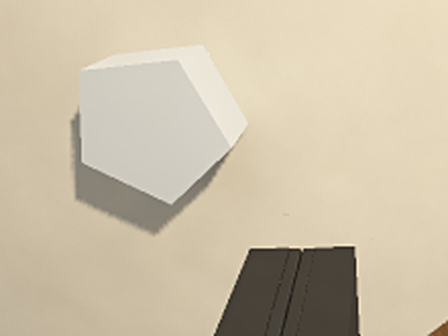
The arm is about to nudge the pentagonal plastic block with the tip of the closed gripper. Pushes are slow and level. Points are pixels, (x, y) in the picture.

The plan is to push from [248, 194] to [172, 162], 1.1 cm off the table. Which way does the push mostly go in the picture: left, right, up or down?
left

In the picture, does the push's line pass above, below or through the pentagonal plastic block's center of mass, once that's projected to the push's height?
Below it

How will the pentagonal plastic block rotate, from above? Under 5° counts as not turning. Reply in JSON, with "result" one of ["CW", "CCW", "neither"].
{"result": "CW"}
